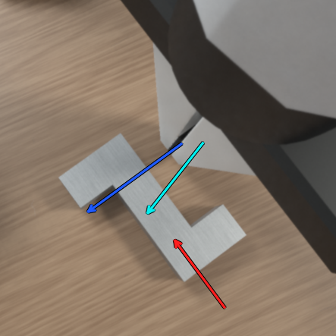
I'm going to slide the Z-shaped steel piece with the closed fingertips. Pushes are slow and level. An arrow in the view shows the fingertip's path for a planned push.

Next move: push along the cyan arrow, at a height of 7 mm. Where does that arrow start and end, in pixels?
From (202, 142) to (147, 212)

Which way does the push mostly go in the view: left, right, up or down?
down

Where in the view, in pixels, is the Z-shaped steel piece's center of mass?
(150, 207)

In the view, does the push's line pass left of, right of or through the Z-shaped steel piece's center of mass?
Through it

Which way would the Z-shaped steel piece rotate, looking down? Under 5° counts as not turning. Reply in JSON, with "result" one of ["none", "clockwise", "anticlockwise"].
{"result": "none"}
